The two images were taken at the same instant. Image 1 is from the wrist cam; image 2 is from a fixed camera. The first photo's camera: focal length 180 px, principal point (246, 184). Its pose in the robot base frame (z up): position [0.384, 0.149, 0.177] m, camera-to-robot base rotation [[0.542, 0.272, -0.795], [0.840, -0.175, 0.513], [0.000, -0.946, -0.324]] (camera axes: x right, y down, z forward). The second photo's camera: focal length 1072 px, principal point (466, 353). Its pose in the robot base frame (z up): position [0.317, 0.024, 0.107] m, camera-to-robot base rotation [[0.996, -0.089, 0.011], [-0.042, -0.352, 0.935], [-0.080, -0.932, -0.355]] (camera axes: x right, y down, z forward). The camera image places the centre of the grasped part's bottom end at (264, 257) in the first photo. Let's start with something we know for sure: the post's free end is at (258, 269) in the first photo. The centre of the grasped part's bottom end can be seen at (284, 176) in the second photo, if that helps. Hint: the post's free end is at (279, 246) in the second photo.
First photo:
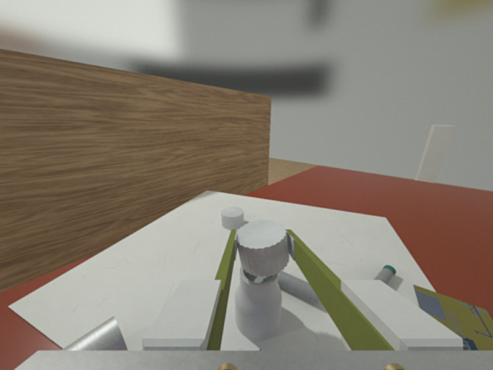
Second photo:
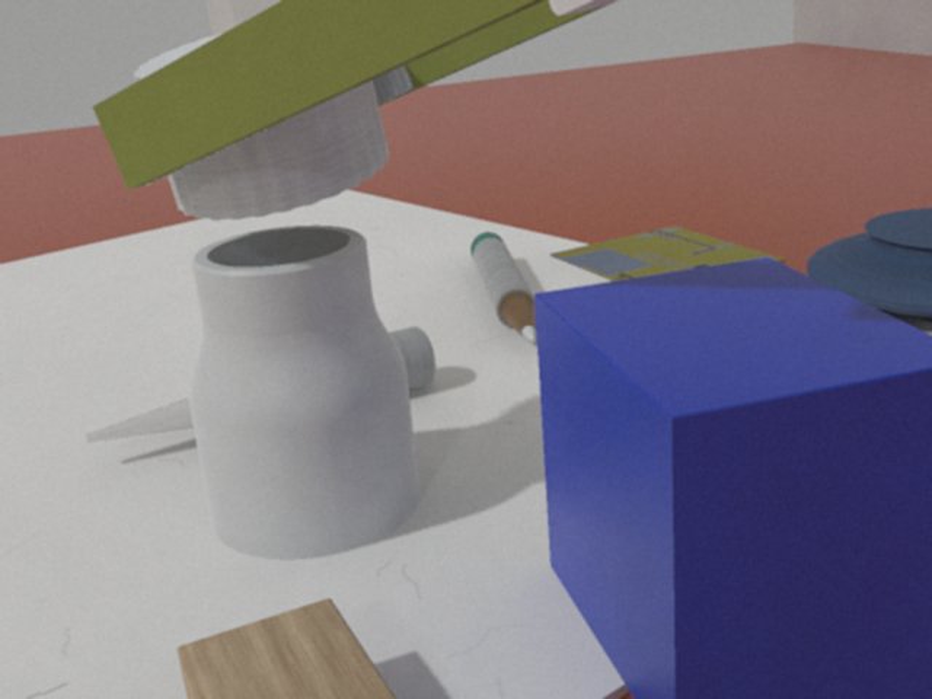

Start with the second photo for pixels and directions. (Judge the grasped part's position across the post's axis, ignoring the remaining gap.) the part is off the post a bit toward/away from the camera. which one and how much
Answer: away, 3.9 mm
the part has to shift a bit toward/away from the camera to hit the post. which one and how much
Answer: toward, 3.9 mm
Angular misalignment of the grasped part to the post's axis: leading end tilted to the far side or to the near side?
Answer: Far side
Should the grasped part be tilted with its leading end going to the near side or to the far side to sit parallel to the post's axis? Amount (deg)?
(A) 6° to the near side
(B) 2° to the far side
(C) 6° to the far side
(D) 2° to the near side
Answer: A
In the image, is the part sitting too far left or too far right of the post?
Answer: Right
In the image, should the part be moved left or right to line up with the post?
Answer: Left
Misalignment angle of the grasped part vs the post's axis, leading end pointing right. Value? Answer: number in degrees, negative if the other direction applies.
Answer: 8
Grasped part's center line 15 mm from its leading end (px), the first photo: (262, 242)
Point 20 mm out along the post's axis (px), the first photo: (259, 250)
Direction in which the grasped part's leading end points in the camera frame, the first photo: [0.17, 0.94, 0.29]
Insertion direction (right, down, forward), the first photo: [0.00, 0.95, 0.32]
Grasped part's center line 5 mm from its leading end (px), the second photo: (277, 152)
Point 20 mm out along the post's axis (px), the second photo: (264, 142)
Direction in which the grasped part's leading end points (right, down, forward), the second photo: [0.19, 0.86, 0.47]
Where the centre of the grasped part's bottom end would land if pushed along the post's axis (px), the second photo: (292, 240)
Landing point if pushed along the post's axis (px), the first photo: (264, 269)
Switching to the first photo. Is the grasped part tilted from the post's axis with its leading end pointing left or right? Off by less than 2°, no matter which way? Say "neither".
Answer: Right
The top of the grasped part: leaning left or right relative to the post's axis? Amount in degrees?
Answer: Left, 10°
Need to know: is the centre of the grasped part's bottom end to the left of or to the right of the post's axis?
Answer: Right
